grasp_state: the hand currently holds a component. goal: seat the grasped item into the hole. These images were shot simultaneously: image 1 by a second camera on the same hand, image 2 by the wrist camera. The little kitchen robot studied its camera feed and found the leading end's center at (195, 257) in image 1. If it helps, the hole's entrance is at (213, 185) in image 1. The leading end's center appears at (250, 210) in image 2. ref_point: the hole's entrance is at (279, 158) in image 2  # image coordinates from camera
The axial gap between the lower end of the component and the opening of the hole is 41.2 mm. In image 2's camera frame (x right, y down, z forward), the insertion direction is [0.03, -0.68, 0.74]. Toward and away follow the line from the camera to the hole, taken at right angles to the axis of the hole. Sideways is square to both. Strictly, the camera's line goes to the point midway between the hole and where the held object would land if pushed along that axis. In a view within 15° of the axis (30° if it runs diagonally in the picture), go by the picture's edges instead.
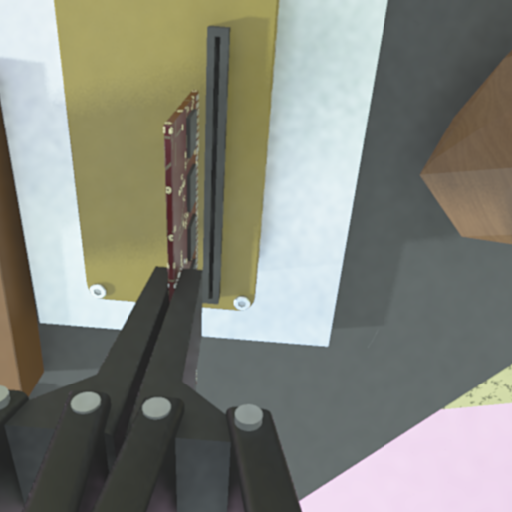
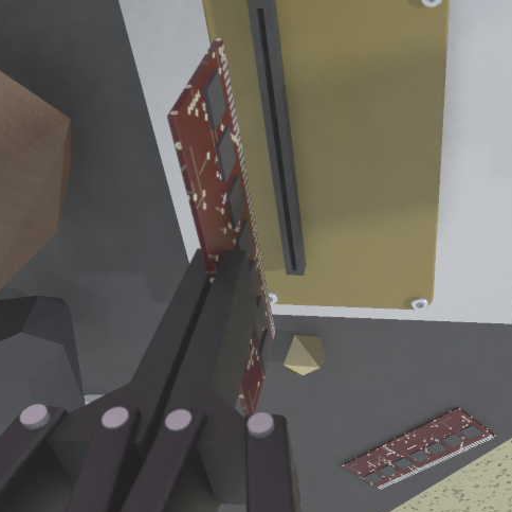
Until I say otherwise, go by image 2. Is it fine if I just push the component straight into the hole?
No. Shift the component 0.30 cm right and 0.83 cm farther from the camera. Then slide it straight in.
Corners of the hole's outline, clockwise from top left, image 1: (214, 44), (220, 44), (212, 294), (208, 293)
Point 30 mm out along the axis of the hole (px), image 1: (202, 217)
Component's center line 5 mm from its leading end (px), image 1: (193, 265)
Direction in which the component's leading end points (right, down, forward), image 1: [0.03, -0.51, 0.86]
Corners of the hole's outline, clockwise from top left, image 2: (257, 16), (264, 16), (296, 266), (291, 265)
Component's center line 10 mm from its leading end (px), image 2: (243, 232)
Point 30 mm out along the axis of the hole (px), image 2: (261, 212)
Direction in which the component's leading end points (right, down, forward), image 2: [0.03, -0.68, 0.74]
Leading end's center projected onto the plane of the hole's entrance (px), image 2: (277, 135)
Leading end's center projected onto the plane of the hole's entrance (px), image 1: (211, 207)
